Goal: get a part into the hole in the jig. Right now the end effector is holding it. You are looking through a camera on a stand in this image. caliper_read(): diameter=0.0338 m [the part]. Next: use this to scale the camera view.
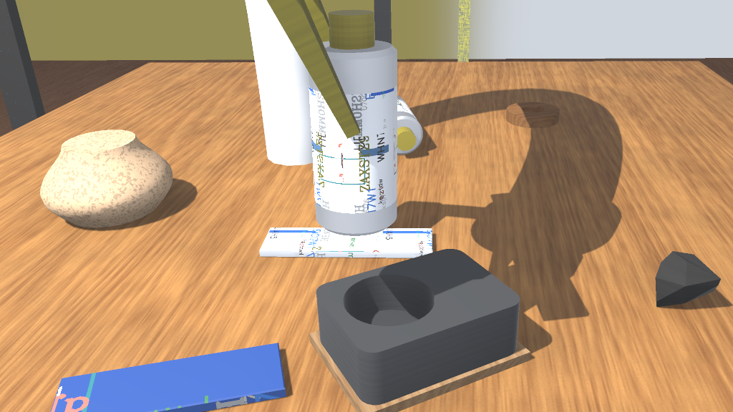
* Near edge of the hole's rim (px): (391, 326)
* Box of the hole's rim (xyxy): [343, 274, 434, 326]
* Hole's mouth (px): (388, 298)
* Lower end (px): (356, 220)
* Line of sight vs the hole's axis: 56°
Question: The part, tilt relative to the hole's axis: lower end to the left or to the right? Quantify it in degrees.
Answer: Left, 1°
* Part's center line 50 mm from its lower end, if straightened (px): (350, 104)
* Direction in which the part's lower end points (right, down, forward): [0.01, 0.92, 0.40]
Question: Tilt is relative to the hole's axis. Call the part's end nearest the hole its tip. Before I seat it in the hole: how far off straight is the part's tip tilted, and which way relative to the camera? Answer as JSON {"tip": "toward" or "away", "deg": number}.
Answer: {"tip": "toward", "deg": 2}
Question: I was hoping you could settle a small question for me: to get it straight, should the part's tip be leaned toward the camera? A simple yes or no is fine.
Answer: No
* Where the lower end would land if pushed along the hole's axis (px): (360, 299)
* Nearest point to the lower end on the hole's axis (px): (386, 219)
